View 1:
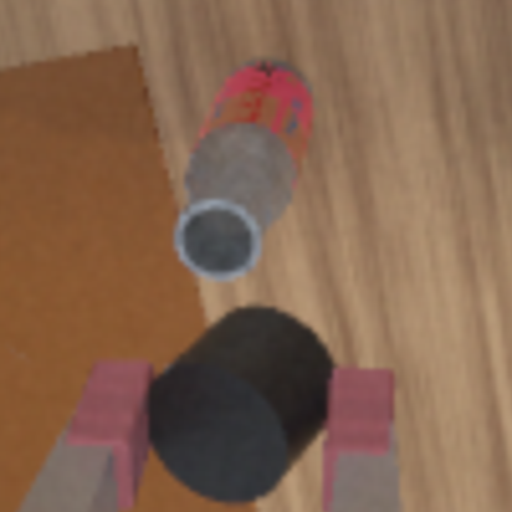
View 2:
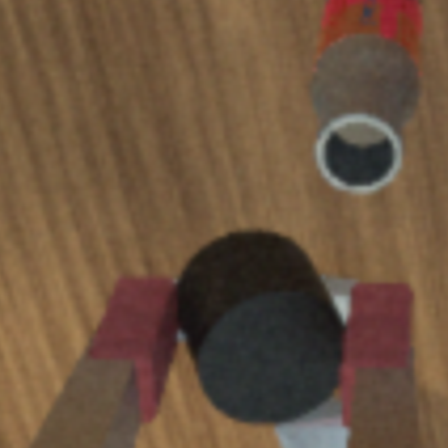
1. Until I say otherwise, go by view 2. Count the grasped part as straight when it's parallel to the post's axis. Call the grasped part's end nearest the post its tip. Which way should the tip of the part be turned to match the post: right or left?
Right
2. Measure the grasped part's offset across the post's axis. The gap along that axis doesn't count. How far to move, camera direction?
2.4 mm toward the camera.
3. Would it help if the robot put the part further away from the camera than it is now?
No
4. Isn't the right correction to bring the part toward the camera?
Yes
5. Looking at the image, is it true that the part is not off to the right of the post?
Yes
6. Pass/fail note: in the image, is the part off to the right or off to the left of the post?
Off to the left
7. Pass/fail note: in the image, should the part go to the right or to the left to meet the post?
To the right
